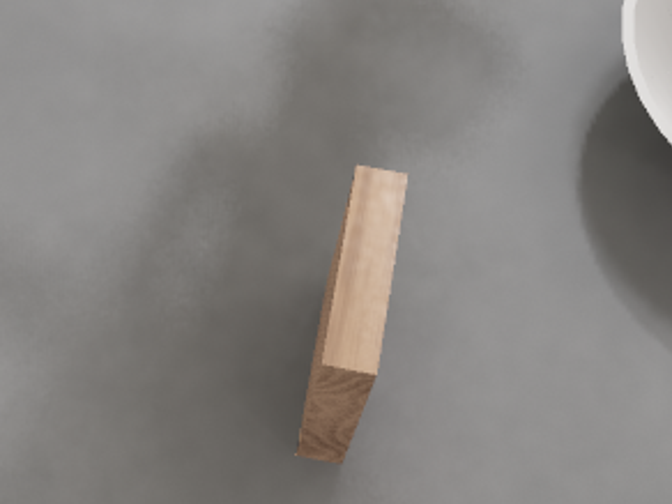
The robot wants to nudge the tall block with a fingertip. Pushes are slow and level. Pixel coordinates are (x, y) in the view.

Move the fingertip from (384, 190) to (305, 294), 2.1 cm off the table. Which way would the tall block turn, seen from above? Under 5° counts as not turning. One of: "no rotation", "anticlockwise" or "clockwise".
anticlockwise
